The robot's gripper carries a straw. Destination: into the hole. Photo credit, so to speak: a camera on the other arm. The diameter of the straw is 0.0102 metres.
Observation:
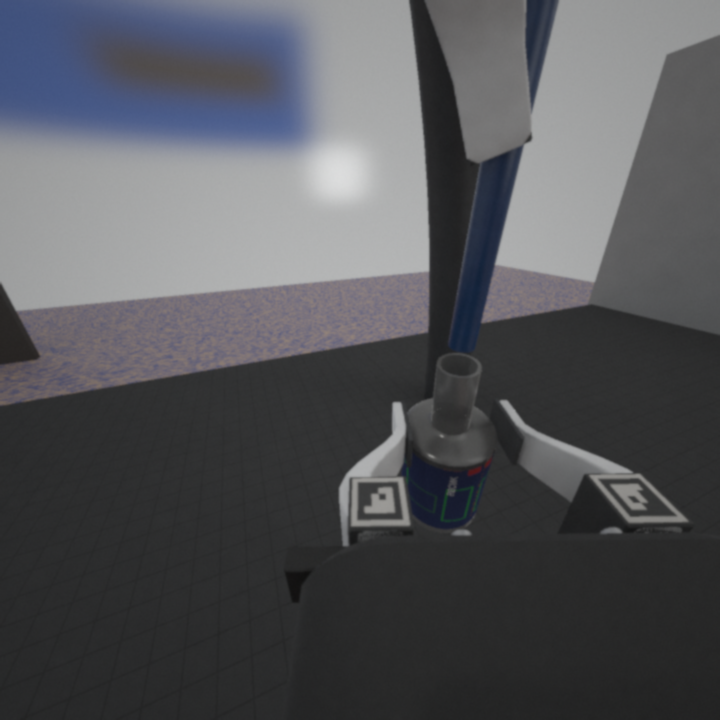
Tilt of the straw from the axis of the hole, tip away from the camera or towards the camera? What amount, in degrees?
0°
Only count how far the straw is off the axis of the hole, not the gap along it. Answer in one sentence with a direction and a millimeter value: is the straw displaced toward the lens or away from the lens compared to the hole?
It is displaced 6 mm away from the lens.
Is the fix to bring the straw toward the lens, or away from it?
Toward the lens, 6 mm.
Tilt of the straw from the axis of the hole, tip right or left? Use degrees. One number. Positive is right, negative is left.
-2
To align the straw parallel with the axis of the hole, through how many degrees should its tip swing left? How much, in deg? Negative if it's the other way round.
-2
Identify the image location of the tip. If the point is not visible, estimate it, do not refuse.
x=461, y=345
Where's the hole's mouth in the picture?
x=458, y=364
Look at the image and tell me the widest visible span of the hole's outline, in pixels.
38
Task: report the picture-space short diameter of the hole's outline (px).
21
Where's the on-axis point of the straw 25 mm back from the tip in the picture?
x=474, y=284
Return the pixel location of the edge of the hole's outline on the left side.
x=440, y=362
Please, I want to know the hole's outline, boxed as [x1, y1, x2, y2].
[440, 354, 478, 376]
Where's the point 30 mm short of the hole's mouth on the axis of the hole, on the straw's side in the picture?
x=470, y=291
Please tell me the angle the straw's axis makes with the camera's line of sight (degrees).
59
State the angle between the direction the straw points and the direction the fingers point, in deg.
21
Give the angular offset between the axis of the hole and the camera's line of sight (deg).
55
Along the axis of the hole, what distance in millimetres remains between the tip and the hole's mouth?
6 mm
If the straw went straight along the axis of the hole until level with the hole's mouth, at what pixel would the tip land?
x=459, y=357
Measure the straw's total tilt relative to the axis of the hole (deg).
2
